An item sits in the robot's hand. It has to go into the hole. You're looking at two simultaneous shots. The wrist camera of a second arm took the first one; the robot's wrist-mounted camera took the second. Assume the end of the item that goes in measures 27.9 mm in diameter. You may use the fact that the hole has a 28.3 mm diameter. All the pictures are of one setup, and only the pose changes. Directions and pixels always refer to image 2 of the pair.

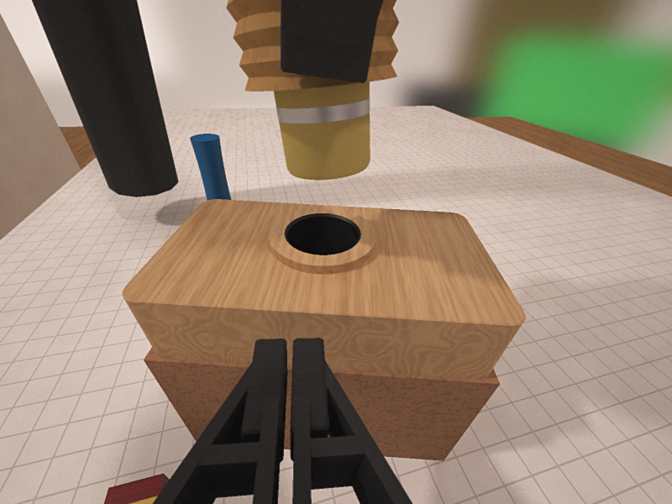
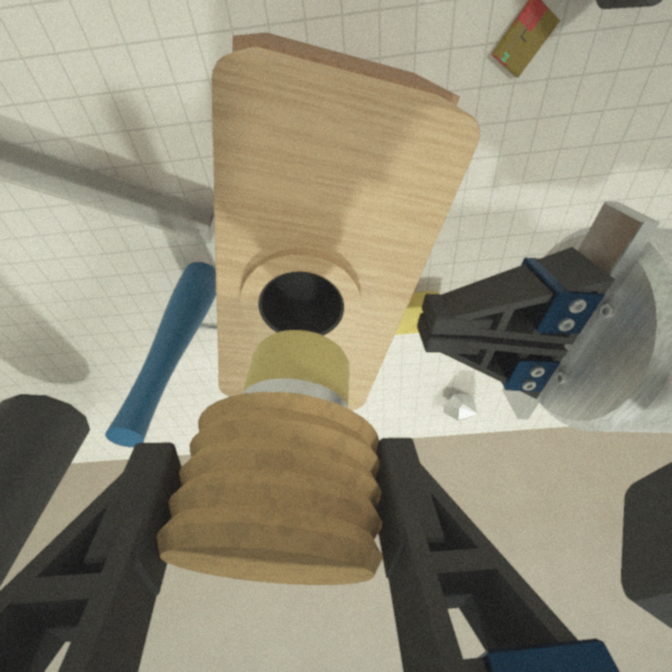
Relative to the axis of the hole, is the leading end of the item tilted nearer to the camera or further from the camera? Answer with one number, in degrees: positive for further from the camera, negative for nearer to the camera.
-6

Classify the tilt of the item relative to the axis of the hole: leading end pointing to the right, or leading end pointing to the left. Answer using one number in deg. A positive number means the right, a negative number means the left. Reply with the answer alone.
4
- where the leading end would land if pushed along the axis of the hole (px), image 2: (305,304)
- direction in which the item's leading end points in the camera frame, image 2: [0.06, -0.74, 0.67]
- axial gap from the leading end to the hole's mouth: 27.2 mm

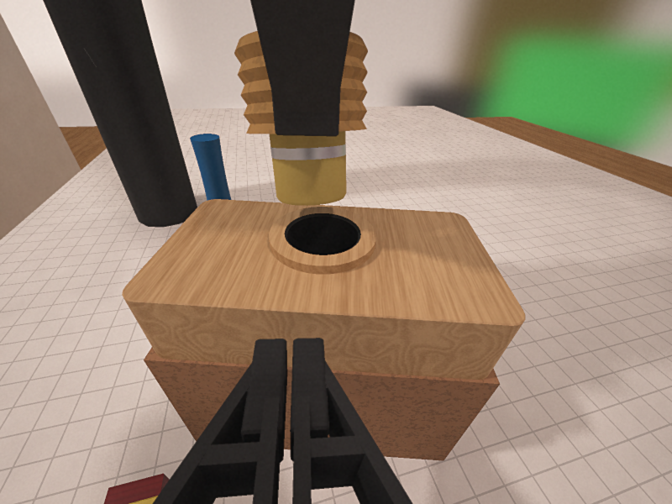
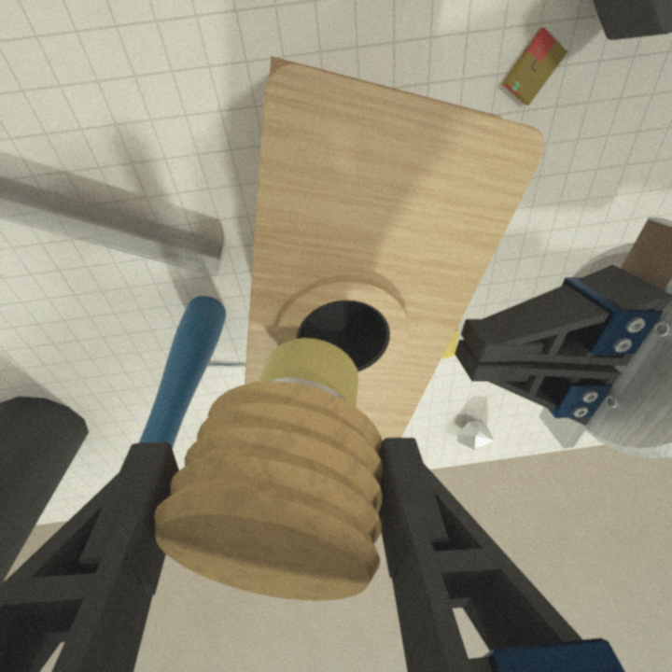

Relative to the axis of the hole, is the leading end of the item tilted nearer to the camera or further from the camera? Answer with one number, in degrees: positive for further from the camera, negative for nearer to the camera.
-1

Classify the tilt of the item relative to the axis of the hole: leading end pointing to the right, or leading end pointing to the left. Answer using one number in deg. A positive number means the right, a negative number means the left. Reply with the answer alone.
13
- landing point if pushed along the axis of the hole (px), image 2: (311,350)
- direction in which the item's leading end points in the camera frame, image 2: [0.13, -0.62, 0.77]
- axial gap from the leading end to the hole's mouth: 10.4 mm
